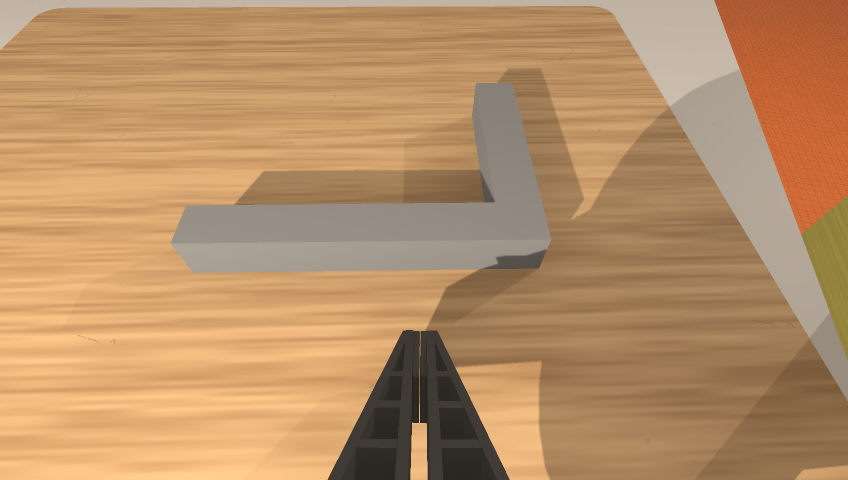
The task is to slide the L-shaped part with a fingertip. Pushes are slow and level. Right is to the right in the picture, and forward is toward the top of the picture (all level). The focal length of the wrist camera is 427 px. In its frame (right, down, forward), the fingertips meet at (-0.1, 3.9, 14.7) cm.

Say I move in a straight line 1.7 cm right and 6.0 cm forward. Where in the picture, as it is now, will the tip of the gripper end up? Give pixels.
(459, 218)

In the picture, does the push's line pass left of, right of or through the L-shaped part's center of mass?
Right of it

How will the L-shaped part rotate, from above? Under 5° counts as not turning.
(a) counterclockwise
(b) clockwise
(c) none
a
